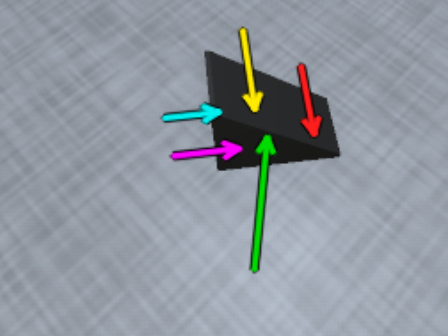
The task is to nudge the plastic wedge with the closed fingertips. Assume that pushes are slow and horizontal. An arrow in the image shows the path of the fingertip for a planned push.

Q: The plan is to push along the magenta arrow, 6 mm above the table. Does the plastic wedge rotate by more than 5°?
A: Yes
